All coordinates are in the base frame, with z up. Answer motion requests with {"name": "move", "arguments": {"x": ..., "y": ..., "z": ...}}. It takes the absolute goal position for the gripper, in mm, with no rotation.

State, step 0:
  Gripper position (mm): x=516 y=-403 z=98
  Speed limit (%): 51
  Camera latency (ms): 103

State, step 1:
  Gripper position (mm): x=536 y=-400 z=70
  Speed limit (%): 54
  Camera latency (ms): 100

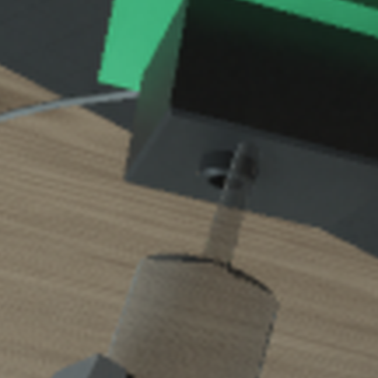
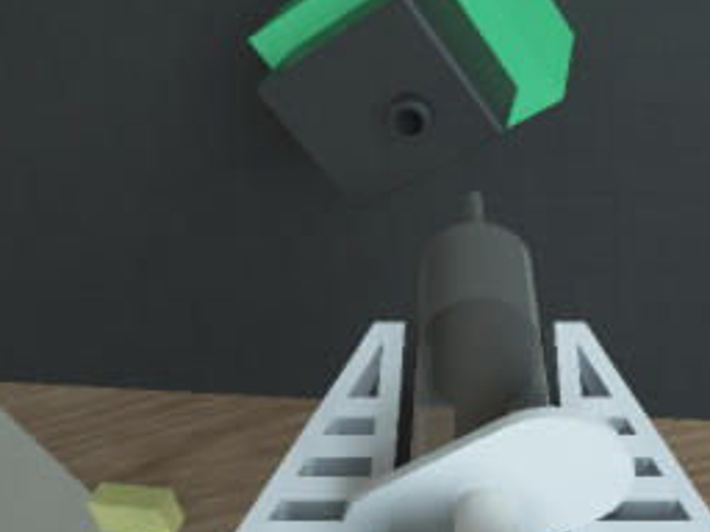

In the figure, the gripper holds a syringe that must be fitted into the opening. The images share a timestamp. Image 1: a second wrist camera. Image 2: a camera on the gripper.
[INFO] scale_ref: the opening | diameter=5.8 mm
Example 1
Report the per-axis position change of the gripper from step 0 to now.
x=20 y=3 z=-28
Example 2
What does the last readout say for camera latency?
100 ms
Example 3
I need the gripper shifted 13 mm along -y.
{"name": "move", "arguments": {"x": 536, "y": -413, "z": 70}}
